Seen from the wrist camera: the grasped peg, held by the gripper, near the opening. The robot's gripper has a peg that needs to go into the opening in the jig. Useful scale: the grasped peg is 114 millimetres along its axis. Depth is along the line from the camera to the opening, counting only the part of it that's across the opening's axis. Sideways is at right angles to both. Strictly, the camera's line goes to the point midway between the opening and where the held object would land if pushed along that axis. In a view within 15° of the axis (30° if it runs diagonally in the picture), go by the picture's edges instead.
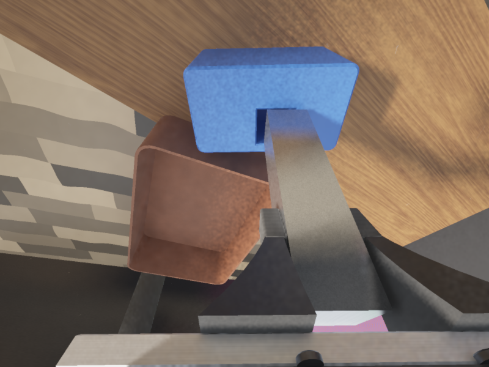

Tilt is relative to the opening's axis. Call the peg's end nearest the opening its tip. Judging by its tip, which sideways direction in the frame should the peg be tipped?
Left
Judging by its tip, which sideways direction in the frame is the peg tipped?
Right
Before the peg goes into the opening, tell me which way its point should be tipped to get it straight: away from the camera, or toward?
Away
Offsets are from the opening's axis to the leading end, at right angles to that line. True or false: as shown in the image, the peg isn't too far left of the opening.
True
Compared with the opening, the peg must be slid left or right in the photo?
Left
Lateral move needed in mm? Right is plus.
-6.0 mm
